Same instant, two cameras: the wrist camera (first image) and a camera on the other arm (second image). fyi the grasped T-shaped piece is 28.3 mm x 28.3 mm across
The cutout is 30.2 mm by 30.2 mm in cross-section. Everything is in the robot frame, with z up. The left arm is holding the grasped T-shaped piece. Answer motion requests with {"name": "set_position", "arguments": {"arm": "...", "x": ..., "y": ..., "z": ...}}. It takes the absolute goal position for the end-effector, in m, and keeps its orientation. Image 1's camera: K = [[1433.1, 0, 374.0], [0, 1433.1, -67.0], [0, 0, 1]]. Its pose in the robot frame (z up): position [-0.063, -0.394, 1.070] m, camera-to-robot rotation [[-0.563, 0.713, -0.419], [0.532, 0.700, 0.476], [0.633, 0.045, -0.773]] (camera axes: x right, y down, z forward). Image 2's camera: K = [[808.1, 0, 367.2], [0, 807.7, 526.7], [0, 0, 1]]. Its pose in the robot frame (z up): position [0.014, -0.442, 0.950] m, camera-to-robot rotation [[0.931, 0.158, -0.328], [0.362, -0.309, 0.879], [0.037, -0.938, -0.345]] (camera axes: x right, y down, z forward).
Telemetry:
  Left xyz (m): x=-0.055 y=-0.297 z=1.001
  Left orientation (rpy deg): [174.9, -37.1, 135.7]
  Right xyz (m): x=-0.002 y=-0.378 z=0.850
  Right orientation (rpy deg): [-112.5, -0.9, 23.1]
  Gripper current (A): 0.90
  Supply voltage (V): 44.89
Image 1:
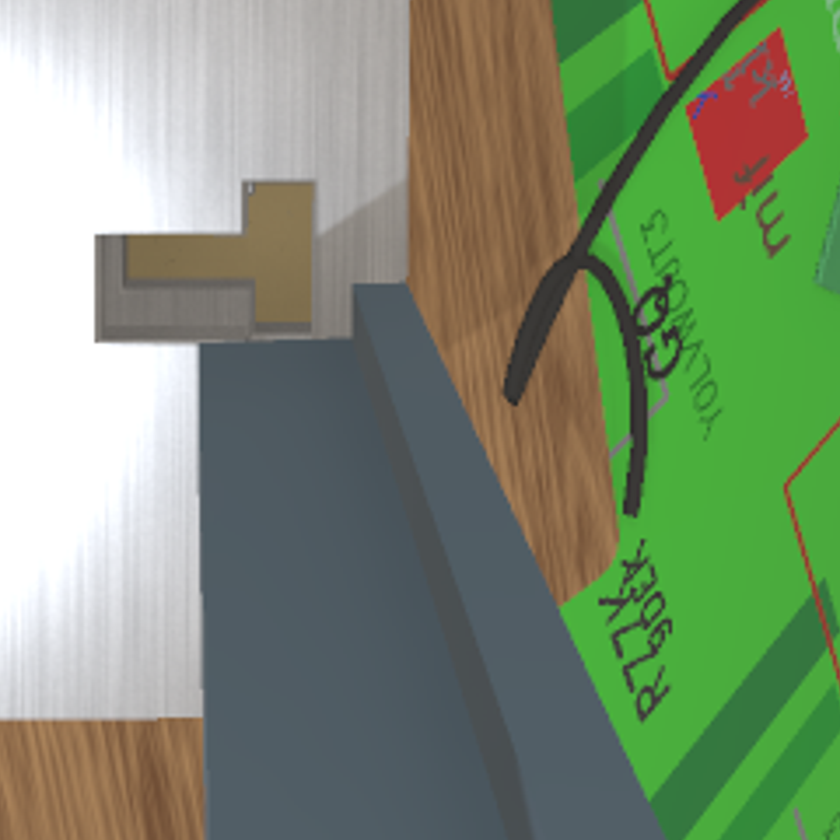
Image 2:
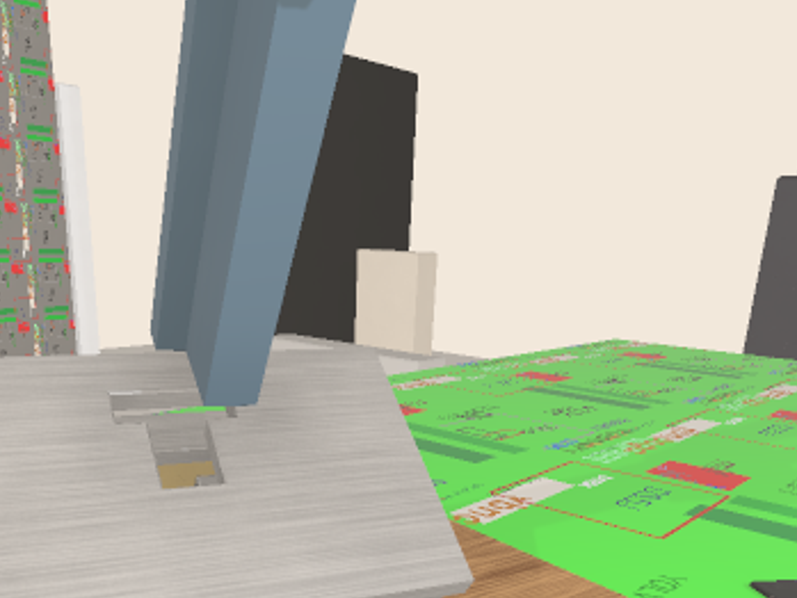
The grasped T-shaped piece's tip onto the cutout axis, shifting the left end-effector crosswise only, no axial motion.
{"name": "set_position", "arguments": {"arm": "left", "x": -0.055, "y": -0.312, "z": 0.993}}
